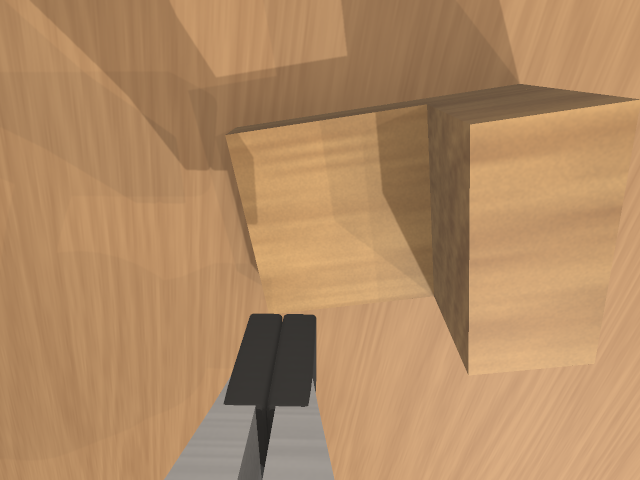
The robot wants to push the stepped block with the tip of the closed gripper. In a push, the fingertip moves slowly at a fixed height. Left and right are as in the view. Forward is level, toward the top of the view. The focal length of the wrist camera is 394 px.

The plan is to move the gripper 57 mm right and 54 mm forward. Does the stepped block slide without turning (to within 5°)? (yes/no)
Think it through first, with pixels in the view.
The push goes from (284, 346) to (599, 101).
In the view, it goes mostly right.
The center of mass is at (436, 216). Projected to the push's height, it's at (464, 258).
The push's line passes above the center of mass.
Pushing right, above the center of mass, turns it clockwise.
Answer: no

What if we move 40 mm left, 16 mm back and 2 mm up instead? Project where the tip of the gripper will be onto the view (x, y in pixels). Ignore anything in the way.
(125, 402)

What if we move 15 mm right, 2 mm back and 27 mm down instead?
(345, 294)
